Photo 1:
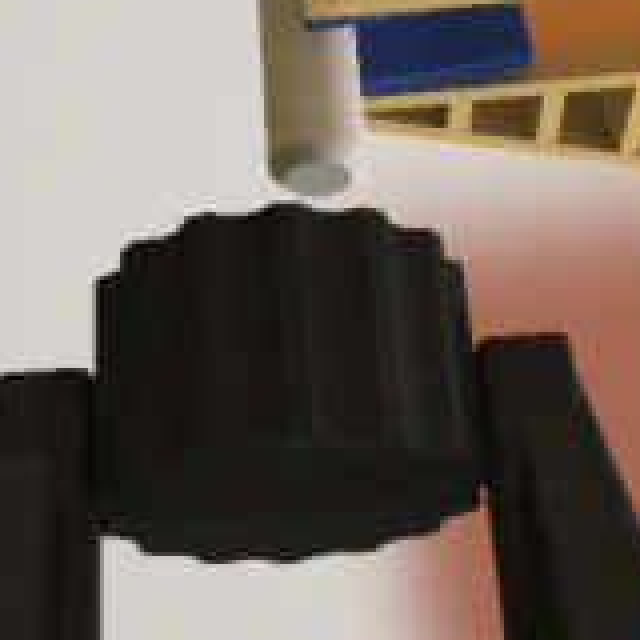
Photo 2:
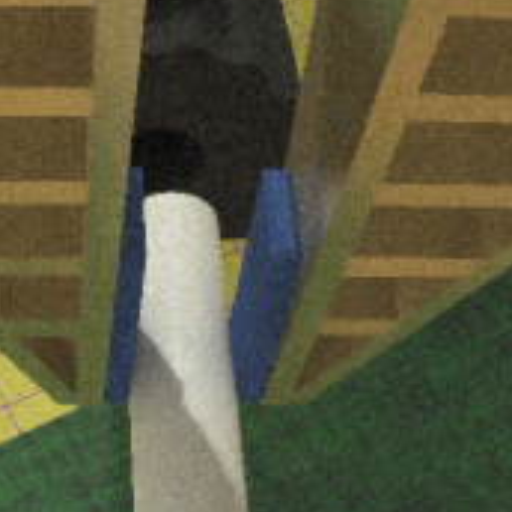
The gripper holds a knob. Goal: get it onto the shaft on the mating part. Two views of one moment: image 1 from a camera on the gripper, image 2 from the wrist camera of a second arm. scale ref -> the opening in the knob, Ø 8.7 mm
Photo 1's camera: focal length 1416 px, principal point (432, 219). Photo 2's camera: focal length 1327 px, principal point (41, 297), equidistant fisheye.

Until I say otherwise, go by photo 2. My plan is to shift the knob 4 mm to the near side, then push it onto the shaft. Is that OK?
Yes. It's already straight, so go ahead.
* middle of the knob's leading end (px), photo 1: (281, 293)
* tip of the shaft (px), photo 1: (318, 179)
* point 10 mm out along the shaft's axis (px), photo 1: (326, 286)
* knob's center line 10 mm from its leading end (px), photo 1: (288, 410)
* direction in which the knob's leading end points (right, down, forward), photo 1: [-0.11, -0.87, 0.48]
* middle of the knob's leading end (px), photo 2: (159, 161)
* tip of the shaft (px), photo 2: (168, 215)
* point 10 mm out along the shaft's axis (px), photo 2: (162, 136)
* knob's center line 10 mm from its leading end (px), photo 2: (153, 91)
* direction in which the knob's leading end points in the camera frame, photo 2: [0.00, 0.78, -0.63]
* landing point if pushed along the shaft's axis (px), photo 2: (165, 242)
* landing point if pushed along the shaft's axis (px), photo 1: (275, 183)

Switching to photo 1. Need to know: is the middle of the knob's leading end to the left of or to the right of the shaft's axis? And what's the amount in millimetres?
4 mm left

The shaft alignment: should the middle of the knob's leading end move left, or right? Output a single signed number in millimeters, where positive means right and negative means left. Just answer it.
4
